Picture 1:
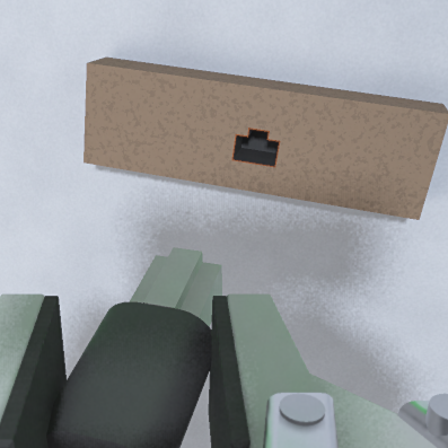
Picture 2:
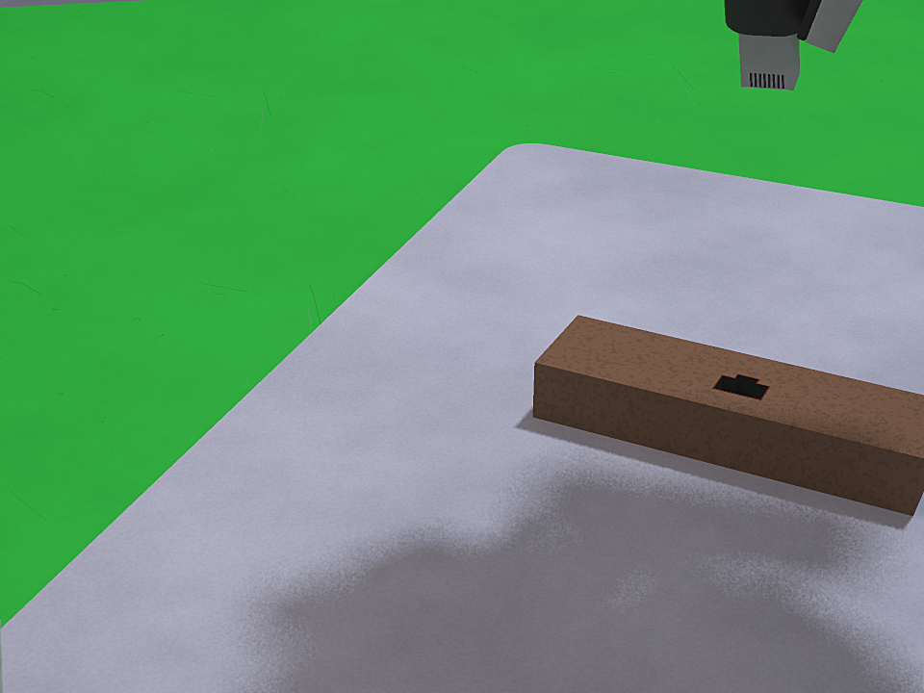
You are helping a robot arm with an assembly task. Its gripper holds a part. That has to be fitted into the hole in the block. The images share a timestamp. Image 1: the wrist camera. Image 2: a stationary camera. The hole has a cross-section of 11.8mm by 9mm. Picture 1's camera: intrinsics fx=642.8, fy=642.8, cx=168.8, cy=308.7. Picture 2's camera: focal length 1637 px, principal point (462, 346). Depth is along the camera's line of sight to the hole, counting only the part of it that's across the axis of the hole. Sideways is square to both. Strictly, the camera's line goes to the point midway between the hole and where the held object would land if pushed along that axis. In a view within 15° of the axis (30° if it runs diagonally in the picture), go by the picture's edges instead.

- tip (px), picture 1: (189, 274)
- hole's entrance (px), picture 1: (255, 150)
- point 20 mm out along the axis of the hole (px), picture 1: (244, 169)
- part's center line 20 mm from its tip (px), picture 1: (150, 355)
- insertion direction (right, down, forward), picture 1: [0.25, -0.44, 0.86]
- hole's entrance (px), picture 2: (741, 387)
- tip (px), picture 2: (770, 81)
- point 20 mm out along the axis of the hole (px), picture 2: (748, 315)
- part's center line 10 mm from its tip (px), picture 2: (769, 41)
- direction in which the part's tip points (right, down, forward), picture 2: [0.15, 0.74, 0.66]
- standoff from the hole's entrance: 80.0 mm
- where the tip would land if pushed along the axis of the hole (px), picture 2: (738, 393)
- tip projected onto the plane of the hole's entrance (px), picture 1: (254, 161)
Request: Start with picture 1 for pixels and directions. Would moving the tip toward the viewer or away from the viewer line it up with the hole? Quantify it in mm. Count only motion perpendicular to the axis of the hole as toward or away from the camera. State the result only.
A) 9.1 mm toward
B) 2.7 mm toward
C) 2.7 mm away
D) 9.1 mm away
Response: B
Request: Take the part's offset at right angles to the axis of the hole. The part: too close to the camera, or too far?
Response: Too far
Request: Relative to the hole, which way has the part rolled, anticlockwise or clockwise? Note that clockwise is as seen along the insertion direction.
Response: anticlockwise
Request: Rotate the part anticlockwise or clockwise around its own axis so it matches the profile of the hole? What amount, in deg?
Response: 5.3° clockwise
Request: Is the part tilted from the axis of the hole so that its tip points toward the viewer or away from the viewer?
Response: toward
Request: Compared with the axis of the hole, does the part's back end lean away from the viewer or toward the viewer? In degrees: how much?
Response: 15.1° away
